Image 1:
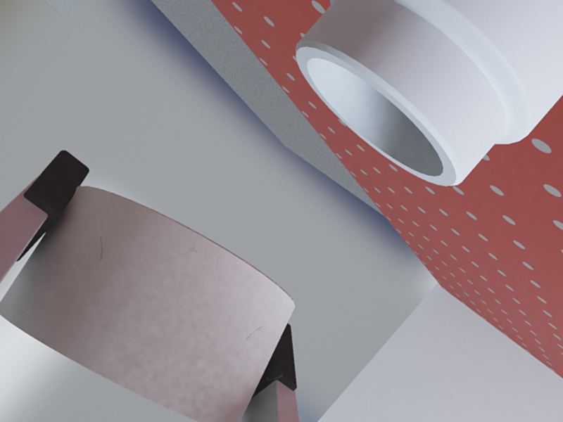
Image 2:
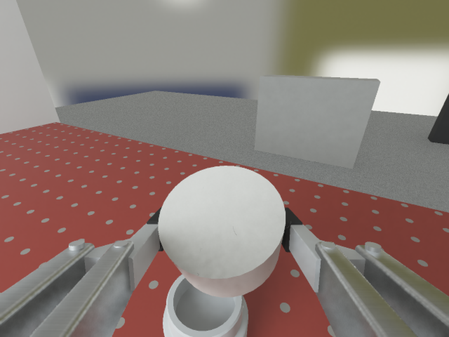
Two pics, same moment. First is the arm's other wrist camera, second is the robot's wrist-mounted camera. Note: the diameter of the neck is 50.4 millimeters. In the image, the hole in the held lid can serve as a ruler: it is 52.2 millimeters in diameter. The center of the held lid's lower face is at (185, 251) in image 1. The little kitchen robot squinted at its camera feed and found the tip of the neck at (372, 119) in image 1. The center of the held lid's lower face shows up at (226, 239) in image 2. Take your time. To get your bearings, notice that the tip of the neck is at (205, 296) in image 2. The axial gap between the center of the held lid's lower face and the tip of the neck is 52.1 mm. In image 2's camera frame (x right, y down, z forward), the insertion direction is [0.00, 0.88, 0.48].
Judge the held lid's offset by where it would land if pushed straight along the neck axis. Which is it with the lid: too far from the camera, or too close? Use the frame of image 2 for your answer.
Too close to the camera, 2.2 mm.

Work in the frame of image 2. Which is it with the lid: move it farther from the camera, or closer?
Move it farther from the camera, 2.2 mm.

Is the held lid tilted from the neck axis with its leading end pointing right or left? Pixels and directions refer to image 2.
right

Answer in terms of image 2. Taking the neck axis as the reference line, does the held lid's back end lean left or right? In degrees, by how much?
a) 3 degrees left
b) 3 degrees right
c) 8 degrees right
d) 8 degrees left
d

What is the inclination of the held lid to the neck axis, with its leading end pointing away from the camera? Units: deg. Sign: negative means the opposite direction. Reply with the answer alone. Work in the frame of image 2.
+20

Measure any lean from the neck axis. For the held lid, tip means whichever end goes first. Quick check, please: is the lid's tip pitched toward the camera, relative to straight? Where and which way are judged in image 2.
No

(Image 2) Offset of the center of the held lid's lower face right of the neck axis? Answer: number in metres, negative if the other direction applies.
+0.0137

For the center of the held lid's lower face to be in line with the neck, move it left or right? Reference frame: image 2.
left
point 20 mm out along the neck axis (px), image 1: (317, 182)
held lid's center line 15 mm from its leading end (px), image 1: (152, 311)
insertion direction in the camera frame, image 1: [0.66, -0.76, 0.01]
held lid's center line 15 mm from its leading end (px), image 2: (223, 226)
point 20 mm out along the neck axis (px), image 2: (203, 276)
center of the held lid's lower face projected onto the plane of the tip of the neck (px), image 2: (226, 298)
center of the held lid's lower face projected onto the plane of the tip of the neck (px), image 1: (335, 79)

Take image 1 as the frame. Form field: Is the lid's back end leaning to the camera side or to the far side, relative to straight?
The back end leans 17° to the camera side.

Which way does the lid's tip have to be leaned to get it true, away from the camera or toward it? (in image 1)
Toward
